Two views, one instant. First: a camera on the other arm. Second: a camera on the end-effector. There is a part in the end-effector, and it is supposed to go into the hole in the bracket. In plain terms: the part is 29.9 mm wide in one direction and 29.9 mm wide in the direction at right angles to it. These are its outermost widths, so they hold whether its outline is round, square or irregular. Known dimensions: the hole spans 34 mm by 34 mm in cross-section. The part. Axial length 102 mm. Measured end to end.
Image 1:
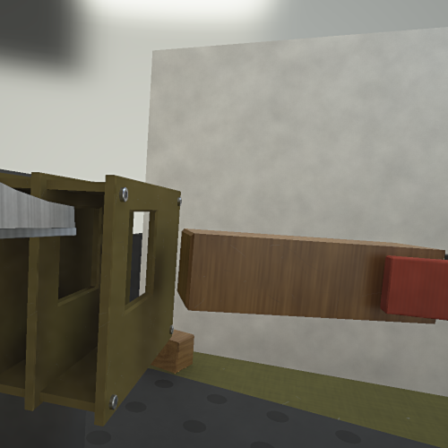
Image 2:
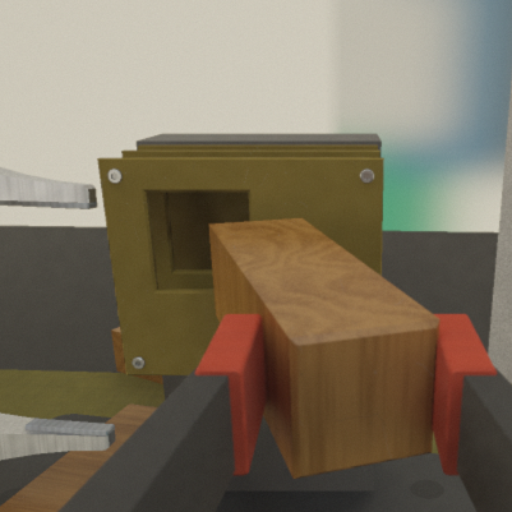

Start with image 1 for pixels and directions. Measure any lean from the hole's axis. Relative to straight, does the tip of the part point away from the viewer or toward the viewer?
toward
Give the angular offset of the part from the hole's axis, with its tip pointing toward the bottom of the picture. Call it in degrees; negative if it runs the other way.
1.9
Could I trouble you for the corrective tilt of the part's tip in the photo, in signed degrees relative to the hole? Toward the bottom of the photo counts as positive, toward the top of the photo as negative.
-1.9°
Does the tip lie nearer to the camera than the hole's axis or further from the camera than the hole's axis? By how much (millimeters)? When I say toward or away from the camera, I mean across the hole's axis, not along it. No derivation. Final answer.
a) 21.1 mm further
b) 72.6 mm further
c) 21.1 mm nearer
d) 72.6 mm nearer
a
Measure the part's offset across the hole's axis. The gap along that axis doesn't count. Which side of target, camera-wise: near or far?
Far.
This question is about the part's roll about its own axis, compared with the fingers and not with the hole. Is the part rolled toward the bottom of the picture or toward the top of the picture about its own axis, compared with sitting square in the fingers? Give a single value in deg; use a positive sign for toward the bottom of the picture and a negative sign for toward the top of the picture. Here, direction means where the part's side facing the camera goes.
-0.1
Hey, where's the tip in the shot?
(183, 265)
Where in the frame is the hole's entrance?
(142, 257)
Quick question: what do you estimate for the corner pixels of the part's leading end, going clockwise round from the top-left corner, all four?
(181, 231), (190, 236), (185, 306), (177, 291)
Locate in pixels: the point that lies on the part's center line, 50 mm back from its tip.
(299, 273)
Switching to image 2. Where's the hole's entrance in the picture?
(200, 243)
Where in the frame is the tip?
(257, 265)
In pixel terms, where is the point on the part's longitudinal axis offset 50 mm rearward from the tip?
(297, 315)
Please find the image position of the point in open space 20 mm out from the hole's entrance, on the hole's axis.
(187, 257)
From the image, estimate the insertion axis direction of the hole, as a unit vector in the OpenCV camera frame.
[0.00, -0.37, 0.93]
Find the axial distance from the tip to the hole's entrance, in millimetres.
11.6 mm
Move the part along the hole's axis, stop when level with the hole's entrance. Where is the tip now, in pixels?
(262, 256)
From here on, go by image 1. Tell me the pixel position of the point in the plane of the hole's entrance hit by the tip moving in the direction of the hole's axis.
(156, 263)
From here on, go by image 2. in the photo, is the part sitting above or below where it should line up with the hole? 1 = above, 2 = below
2
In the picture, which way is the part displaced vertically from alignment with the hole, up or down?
Down
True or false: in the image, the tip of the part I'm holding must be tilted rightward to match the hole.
True
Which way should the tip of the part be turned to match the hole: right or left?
Right
